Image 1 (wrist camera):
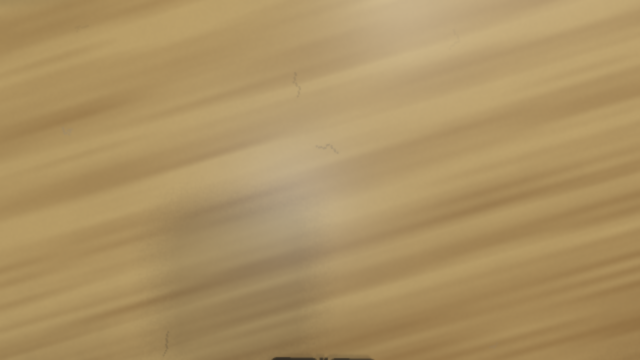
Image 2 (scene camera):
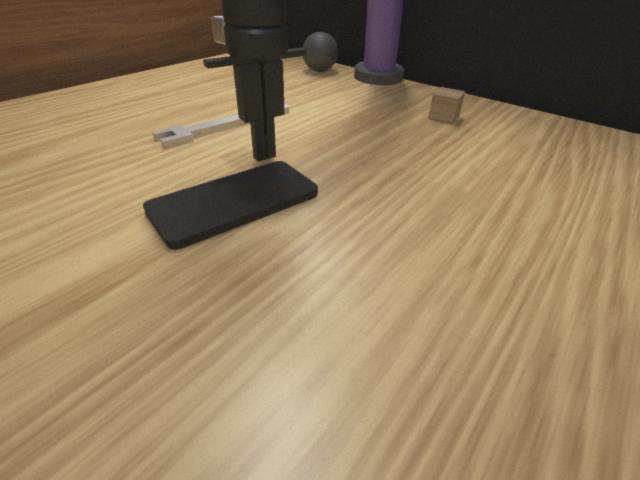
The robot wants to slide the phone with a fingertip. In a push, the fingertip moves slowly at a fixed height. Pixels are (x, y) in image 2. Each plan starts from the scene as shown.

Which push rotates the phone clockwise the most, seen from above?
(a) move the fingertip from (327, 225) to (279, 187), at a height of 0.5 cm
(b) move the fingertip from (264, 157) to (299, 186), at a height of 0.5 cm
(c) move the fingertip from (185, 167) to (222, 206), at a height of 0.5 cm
(b)
